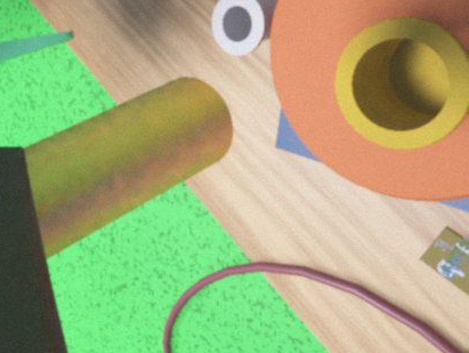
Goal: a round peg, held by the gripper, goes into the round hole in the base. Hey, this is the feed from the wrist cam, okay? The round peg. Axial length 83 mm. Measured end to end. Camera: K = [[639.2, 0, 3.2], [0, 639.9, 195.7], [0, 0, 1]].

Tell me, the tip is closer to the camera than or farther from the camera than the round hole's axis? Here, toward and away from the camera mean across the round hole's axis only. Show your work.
Tip at (193, 121), round hole at (397, 85)
Gap along the axis ≈ 63.2 mm
Pushed straight in, it lands at (326, 76)
Its miss has a component of 63.3 px farther from the camera
Scale that way ≈ 3.13 px/mm
Offset = 63.3 / 3.13 = 20.2 mm
Answer: farther
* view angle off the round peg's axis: 44°
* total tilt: 6°
